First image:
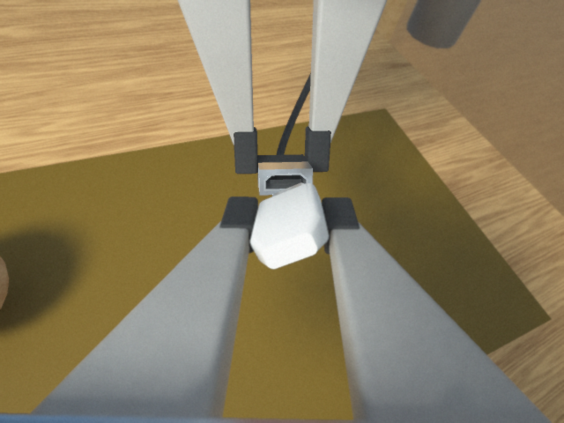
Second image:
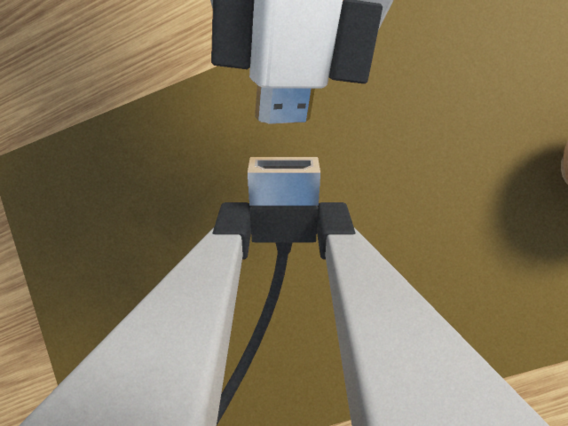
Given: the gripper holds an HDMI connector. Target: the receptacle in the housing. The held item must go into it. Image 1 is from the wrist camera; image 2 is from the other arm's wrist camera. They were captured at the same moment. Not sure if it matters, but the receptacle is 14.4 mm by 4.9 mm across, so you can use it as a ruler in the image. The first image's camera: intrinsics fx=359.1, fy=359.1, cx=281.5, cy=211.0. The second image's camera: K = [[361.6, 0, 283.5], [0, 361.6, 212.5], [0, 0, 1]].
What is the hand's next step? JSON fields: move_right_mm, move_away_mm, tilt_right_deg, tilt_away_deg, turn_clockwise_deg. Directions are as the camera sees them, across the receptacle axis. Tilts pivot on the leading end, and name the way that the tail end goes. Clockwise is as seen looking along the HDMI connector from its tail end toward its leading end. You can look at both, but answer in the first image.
{"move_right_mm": 0.2, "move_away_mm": -0.5, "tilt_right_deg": 6, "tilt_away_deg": 2, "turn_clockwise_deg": 23}
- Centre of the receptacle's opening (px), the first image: (286, 181)
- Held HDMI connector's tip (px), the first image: (289, 194)
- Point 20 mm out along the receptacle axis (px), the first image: (293, 201)
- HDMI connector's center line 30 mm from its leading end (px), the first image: (289, 234)
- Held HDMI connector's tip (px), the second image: (284, 120)
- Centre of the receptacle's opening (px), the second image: (284, 164)
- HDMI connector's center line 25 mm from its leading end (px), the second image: (298, 5)
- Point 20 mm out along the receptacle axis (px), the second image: (284, 88)
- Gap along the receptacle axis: 12.1 mm
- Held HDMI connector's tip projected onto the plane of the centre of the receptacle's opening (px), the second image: (284, 163)
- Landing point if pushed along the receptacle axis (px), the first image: (285, 183)

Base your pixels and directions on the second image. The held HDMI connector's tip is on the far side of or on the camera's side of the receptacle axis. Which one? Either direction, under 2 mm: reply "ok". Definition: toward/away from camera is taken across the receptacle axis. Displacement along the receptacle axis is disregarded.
ok
